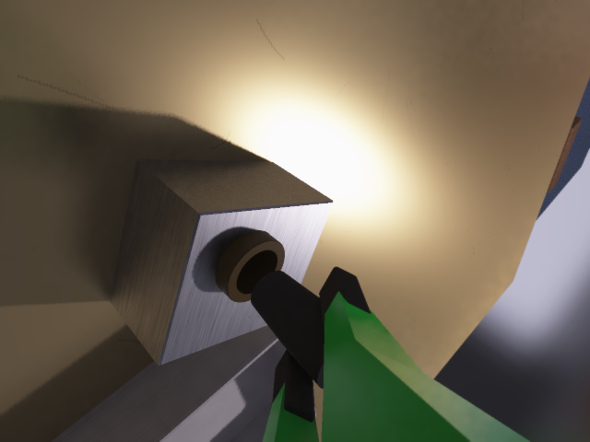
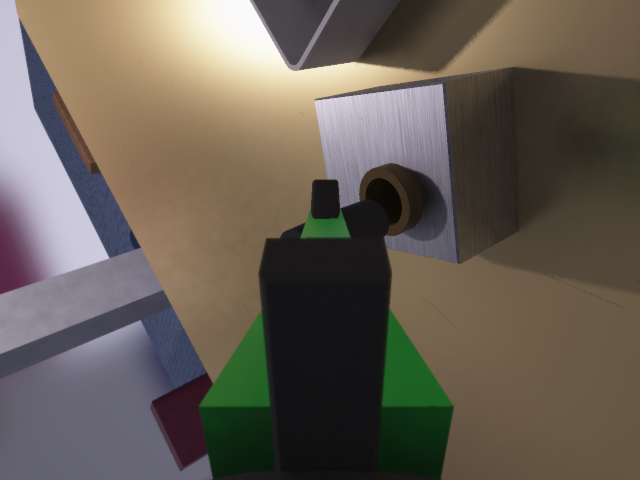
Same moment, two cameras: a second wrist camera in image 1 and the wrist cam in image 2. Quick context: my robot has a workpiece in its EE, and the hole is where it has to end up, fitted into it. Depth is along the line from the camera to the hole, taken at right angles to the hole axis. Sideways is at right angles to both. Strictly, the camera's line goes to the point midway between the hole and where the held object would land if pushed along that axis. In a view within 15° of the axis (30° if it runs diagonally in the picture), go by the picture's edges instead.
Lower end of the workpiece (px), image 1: [269, 289]
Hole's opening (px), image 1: [257, 272]
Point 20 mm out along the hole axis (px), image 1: [294, 304]
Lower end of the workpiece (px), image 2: [371, 219]
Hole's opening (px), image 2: [383, 202]
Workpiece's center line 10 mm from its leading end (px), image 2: [353, 229]
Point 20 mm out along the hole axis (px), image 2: [344, 217]
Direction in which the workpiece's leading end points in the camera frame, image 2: [0.70, -0.37, 0.61]
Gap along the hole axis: 12 mm
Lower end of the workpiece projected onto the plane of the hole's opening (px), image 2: [395, 210]
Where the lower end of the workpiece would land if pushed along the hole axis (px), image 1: [247, 269]
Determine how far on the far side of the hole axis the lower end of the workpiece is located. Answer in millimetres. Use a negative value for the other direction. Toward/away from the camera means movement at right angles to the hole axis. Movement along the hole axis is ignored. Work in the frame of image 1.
-6
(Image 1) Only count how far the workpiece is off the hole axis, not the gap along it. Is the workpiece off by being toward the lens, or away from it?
Toward the lens, 6 mm.
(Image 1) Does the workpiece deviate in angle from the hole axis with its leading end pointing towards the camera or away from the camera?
Away
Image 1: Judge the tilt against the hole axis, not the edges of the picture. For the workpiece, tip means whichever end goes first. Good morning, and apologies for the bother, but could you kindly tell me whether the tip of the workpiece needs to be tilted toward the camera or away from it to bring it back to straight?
Toward
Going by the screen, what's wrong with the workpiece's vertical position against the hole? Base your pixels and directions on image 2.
It's low
